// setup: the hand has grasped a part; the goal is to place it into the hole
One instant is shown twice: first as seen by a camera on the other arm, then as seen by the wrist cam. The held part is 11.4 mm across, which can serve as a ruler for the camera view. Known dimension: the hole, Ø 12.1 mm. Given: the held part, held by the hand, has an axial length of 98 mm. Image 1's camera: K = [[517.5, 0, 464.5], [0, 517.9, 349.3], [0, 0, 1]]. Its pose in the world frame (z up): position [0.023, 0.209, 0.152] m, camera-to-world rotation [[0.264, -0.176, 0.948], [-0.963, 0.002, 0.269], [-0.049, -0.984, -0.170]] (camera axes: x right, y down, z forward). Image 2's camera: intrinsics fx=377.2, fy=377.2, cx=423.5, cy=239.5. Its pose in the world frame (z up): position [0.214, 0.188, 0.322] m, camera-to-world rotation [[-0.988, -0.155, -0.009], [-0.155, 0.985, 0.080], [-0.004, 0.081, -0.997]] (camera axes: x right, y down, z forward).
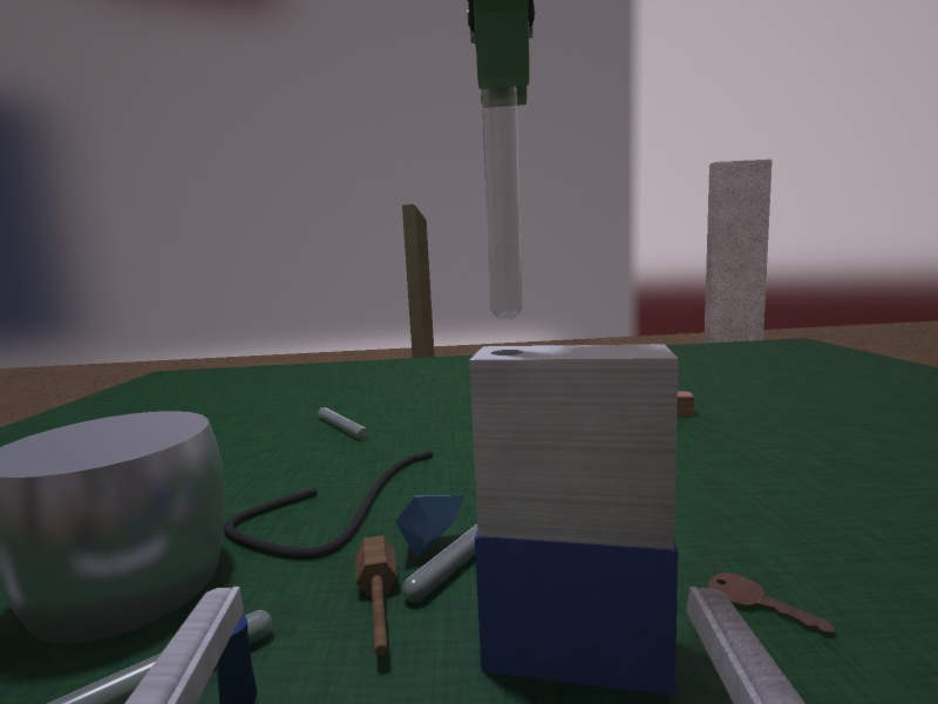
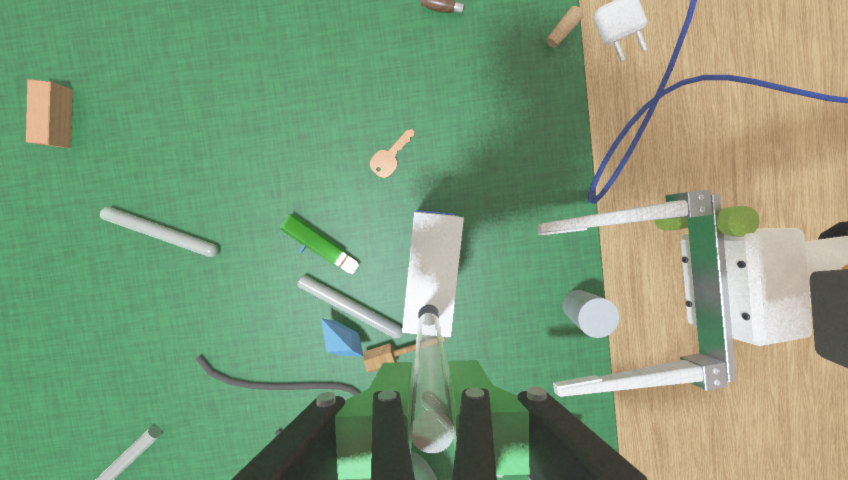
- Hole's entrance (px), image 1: (507, 352)
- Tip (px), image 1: (506, 319)
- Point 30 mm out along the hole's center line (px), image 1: (504, 267)
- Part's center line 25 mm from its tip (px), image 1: (504, 247)
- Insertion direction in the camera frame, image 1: [0.05, 0.98, 0.17]
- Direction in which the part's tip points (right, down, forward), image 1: [0.05, 0.98, 0.17]
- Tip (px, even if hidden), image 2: (428, 321)
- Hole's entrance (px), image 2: (428, 315)
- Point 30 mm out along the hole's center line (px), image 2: (429, 332)
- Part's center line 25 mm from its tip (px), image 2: (429, 337)
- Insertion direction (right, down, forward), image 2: [0.00, -0.08, 1.00]
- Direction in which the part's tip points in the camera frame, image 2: [0.00, -0.08, 1.00]
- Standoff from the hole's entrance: 0.0119 m
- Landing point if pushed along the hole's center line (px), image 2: (428, 314)
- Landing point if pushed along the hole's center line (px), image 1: (507, 352)
